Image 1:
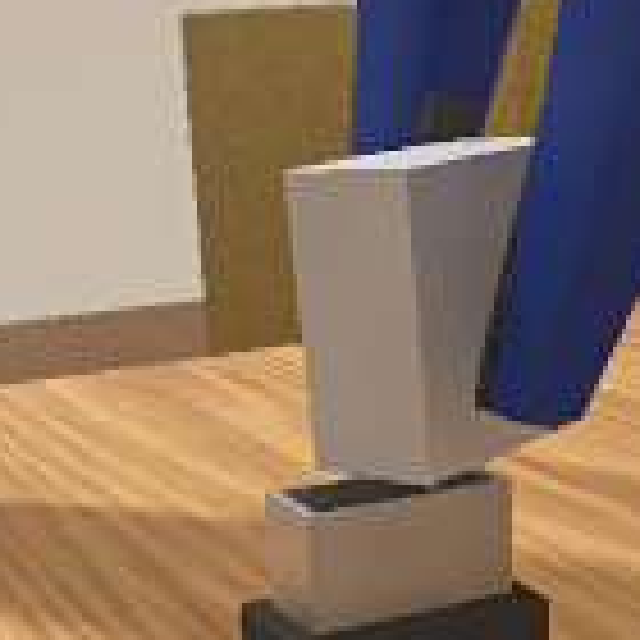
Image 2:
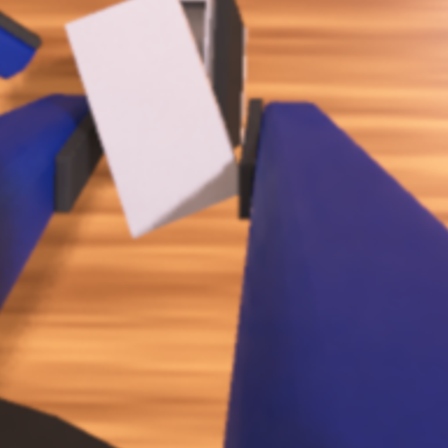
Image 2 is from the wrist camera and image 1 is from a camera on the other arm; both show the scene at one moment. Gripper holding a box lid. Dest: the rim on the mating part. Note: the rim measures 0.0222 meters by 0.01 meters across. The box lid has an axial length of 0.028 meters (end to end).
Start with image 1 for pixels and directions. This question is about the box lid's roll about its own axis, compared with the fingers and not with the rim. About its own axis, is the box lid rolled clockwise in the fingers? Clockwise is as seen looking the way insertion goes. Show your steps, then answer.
Across its leading end, its midline runs from [402, 436] to [514, 450]
Square in the fingers, that would run from [423, 430] to [493, 457]
So it's rolled about 23° counterclockwise
Final answer: No
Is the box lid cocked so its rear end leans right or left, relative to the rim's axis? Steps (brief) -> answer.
Leading end at [456, 443]
20 mm back along its center line: [441, 238]
If it were straight, that would be at [452, 237]
The difference has a component of 10.7 px left
At about 10.57 px/mm, that's 10.7 / 10.57 = 1.0 mm
Its rear end leans asin(1.0 / 20) = 3° that way, so its leading end points right
Final answer: Left
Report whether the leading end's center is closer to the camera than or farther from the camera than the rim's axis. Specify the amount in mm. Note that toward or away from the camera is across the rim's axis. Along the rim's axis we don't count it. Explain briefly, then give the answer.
Leading end at [456, 443], rim at [388, 485]
Gap along the axis ≈ 3.0 mm
Pushed straight on, it lands at [457, 472]
Its miss has a component of 10.8 px farther from the camera
Scale that way ≈ 2.84 px/mm
Offset = 10.8 / 2.84 = 3.8 mm
Final answer: Farther, 3.8 mm
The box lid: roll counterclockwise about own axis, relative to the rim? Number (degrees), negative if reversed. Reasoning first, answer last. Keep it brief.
Across its leading end, its midline runs from [402, 436] to [514, 450]
Matched to the rim, that would run from [423, 430] to [493, 457]
So it's rolled about 23° counterclockwise
Final answer: 23
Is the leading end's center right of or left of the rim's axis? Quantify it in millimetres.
Right, 6.9 mm
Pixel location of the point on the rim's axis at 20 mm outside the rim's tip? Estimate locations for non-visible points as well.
[379, 278]
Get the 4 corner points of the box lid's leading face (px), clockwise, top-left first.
[316, 470], [478, 406], [588, 418], [431, 487]
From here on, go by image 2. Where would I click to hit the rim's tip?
[175, 63]
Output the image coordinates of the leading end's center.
[171, 116]
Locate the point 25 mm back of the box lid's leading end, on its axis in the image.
[155, 107]
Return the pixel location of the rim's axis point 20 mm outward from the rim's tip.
[160, 54]
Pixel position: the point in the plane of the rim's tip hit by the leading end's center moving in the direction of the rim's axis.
[173, 116]
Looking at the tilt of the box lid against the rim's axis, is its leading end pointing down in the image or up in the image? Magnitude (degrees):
Down, 2 degrees
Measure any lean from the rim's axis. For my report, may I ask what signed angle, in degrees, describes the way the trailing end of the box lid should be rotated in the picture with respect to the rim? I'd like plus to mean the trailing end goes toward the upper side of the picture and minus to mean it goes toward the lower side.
-2°
